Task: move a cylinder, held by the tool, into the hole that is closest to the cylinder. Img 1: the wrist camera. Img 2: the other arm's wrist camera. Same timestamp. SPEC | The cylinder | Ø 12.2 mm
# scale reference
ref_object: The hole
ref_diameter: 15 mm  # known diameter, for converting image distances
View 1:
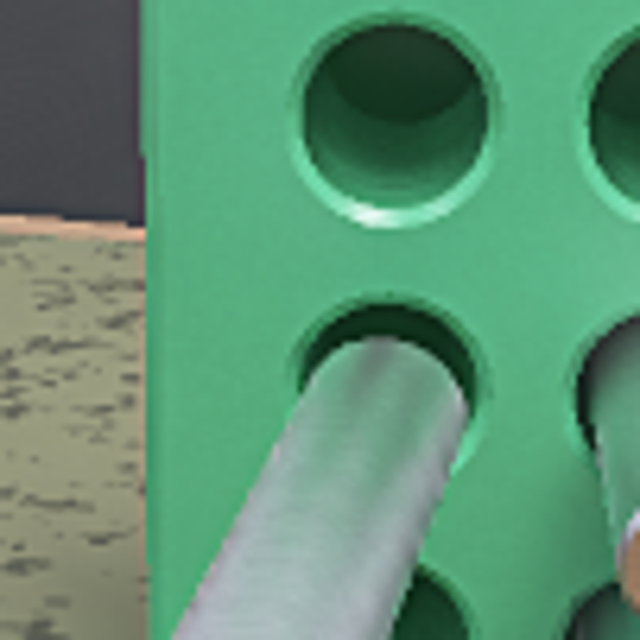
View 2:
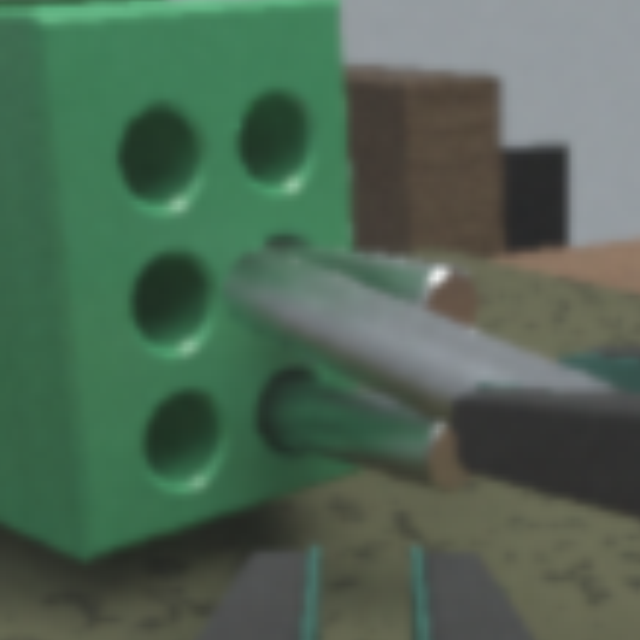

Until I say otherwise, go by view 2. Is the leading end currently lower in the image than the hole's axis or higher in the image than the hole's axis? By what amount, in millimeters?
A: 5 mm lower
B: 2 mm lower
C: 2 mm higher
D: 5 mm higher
D
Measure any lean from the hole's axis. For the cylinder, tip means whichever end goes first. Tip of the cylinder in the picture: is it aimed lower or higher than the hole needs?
higher
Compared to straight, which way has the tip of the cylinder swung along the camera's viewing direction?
Away from the camera
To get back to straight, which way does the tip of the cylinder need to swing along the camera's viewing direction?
Toward the camera
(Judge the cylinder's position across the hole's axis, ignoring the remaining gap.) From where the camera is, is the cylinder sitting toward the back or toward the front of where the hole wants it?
front
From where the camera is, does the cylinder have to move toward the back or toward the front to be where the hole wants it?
back
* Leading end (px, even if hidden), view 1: (385, 413)
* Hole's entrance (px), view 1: (386, 394)
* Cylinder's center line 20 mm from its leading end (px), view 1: (334, 523)
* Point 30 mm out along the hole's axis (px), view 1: (375, 514)
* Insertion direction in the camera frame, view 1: [0.13, -0.34, 0.93]
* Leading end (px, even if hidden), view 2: (257, 287)
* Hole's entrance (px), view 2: (175, 303)
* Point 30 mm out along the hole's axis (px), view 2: (296, 328)
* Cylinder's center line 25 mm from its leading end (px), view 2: (352, 330)
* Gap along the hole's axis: 21 mm
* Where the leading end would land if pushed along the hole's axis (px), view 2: (174, 272)
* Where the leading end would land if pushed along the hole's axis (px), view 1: (392, 337)
